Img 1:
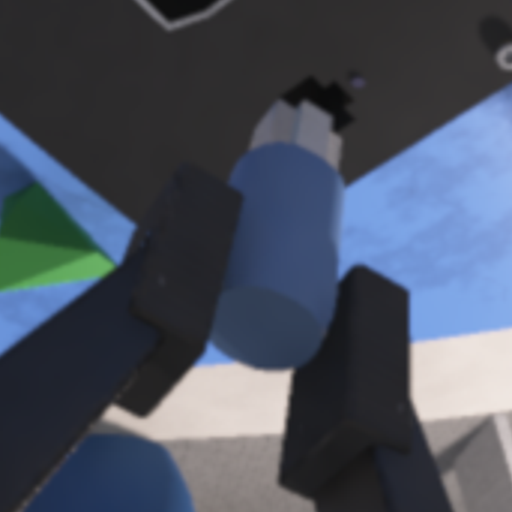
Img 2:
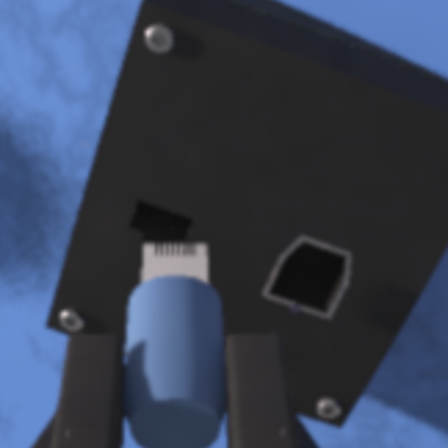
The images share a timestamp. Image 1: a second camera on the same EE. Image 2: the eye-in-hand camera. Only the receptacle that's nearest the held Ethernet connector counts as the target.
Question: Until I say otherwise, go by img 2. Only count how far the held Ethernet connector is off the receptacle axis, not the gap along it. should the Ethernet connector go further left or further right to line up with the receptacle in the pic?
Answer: further left
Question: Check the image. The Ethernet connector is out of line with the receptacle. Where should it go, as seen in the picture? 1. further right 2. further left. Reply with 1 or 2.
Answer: 2
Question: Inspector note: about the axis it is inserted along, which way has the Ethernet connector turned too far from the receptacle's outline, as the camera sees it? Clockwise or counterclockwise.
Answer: counterclockwise
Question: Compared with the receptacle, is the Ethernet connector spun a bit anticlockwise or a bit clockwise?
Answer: anticlockwise
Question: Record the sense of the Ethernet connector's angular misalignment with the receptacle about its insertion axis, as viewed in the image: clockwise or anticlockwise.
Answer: anticlockwise
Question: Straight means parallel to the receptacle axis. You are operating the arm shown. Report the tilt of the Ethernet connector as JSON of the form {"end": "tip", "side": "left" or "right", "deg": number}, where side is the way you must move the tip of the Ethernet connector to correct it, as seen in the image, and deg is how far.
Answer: {"end": "tip", "side": "right", "deg": 10}
